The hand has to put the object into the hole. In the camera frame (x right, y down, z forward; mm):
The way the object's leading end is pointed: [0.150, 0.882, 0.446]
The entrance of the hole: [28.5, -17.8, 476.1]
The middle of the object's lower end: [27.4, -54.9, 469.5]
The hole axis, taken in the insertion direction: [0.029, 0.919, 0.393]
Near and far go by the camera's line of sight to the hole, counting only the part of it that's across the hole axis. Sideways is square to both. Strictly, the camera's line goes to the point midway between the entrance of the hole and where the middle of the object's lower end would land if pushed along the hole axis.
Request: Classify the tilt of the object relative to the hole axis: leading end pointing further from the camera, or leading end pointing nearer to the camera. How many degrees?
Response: Further, 4°
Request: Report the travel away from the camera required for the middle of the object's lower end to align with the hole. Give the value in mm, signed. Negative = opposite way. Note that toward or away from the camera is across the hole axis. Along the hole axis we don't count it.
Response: -8.5
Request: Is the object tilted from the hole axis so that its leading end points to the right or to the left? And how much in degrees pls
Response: Right, 7°
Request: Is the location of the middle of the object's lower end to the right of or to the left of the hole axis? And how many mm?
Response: Left, 0.5 mm
